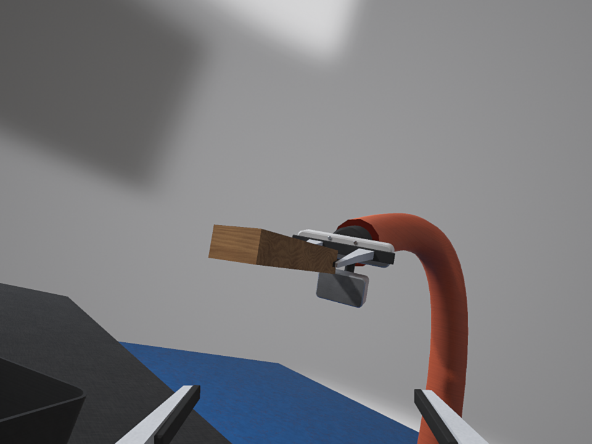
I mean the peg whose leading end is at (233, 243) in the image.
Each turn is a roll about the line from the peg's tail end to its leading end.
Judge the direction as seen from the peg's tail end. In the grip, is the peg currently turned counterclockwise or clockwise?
Clockwise

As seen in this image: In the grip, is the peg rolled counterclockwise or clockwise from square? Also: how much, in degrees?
Counterclockwise, 4°
